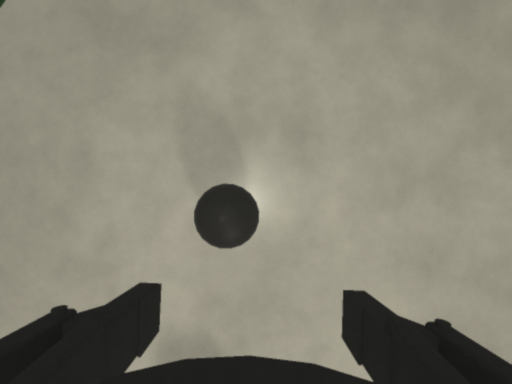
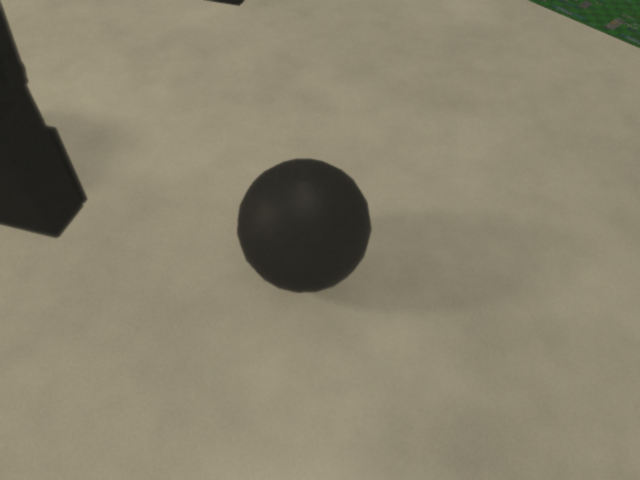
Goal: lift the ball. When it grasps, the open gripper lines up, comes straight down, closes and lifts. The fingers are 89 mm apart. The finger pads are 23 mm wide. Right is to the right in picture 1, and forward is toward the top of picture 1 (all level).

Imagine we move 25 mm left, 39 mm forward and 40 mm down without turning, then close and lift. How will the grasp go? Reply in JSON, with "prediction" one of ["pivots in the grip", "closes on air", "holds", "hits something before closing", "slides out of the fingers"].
{"prediction": "closes on air"}
